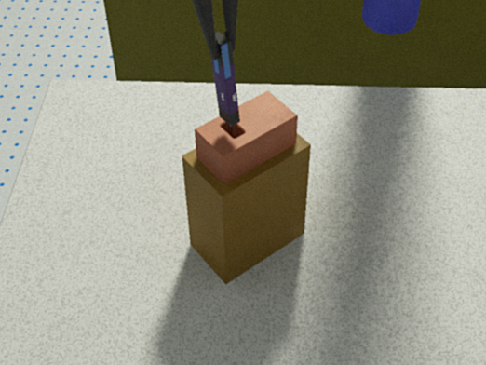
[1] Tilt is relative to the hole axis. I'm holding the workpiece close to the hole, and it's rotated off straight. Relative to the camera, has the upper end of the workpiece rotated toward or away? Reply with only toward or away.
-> away

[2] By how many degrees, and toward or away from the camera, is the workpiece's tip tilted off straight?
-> 4 degrees, toward the camera.

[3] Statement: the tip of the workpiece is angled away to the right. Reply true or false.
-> true

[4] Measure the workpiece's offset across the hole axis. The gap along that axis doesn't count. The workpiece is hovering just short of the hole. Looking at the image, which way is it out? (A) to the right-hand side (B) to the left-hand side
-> B

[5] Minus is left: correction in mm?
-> 1.9 mm

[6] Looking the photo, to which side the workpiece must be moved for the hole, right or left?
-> Right

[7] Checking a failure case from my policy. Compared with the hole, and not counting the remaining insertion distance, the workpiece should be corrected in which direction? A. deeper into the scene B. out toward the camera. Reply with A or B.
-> A

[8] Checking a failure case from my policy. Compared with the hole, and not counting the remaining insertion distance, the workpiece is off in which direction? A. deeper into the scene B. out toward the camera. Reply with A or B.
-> B
